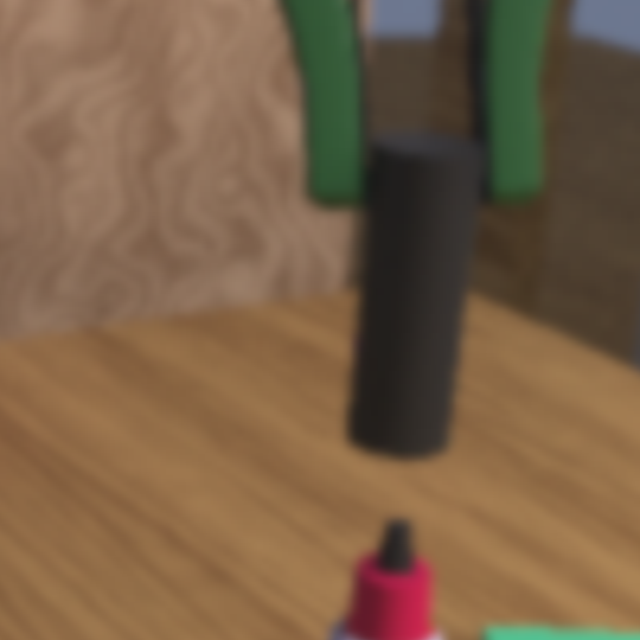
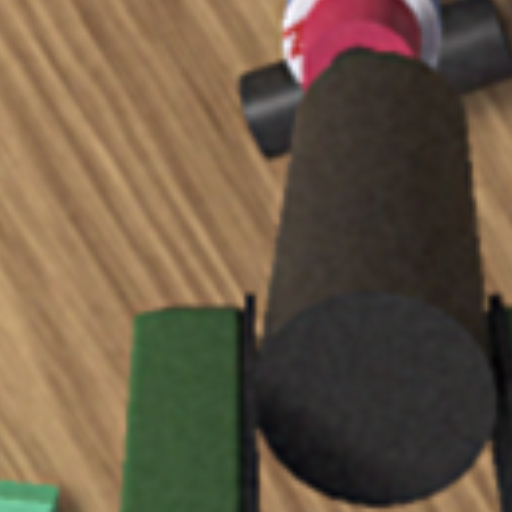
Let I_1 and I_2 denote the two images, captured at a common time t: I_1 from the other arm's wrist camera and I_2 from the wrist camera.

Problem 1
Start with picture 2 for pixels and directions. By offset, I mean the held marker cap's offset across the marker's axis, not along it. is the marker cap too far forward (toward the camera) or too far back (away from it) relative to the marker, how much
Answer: too far forward, 3.7 mm

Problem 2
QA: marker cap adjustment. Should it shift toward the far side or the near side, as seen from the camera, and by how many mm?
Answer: Far side, 3.7 mm

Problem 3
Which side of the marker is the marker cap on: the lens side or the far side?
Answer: the lens side

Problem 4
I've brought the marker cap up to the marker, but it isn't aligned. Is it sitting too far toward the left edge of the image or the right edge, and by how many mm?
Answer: The right edge, 2.4 mm

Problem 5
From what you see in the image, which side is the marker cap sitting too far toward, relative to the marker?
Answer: The right

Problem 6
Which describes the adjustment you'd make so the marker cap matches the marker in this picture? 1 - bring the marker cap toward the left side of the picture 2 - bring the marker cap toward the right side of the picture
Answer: 1
